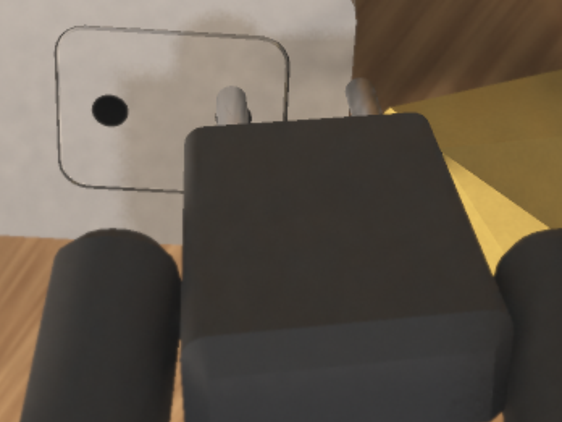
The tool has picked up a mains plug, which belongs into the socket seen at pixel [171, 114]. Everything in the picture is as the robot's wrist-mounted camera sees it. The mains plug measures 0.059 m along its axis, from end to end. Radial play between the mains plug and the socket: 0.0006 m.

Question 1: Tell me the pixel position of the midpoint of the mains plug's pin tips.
[295, 93]
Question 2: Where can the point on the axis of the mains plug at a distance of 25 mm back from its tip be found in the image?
[314, 191]
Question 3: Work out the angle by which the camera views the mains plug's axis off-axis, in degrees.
30
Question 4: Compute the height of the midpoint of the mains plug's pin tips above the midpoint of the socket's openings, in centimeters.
0.4
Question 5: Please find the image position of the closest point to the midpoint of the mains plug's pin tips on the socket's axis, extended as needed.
[167, 128]
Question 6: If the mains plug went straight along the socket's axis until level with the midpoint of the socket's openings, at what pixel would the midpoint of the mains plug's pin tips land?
[296, 80]
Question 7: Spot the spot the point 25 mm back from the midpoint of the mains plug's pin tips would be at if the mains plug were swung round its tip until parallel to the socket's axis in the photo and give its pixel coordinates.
[287, 192]
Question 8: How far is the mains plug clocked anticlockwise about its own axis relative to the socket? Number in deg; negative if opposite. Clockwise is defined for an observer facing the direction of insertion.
+4
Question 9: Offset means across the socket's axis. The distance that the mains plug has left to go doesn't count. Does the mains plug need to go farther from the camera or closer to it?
Farther from the camera, by 10 mm.
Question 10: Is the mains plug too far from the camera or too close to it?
Too close to the camera, by 10 mm.
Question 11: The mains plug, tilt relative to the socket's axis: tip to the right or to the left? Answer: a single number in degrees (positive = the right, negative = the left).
-7
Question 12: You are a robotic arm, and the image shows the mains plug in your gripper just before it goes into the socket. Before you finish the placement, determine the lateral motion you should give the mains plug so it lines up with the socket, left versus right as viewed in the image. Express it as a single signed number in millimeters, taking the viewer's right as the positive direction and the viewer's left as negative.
-18 mm
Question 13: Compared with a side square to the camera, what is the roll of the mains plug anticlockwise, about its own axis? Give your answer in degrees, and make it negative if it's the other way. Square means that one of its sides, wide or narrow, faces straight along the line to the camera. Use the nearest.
-9
